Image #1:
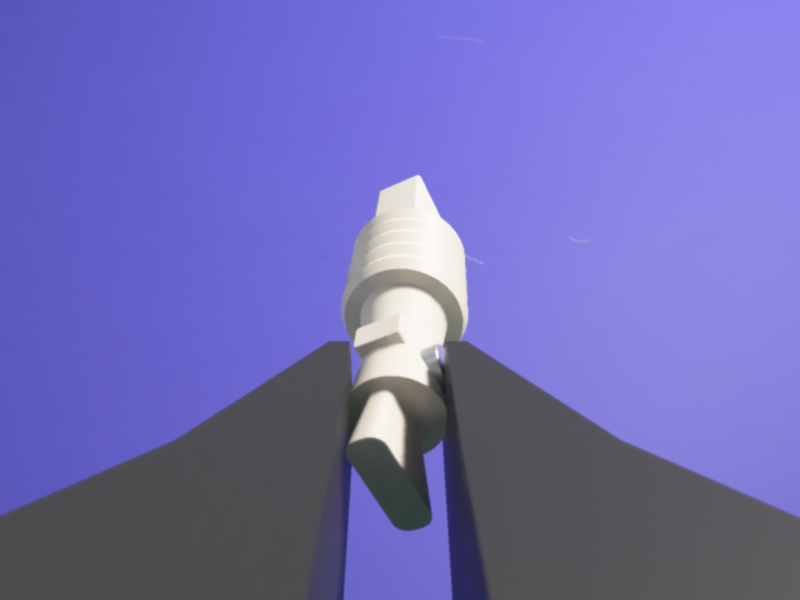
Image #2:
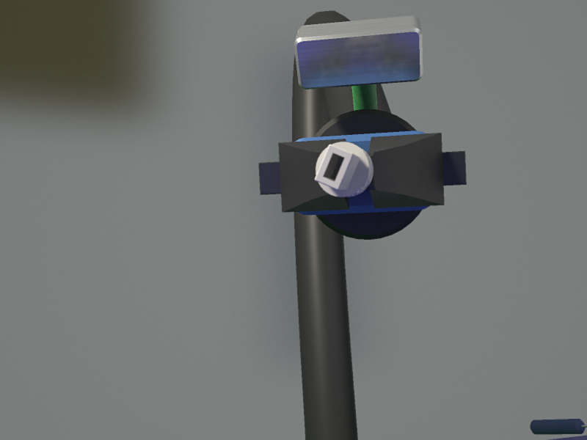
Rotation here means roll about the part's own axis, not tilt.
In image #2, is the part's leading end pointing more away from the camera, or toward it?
Toward
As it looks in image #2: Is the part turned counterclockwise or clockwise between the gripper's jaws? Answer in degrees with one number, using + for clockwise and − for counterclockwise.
26
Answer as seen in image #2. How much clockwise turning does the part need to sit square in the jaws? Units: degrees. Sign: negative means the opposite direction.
-26
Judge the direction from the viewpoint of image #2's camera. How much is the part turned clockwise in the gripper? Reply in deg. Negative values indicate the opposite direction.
26
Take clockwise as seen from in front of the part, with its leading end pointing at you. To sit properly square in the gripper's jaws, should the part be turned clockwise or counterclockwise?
Counterclockwise
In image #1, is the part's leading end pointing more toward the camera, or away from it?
Away
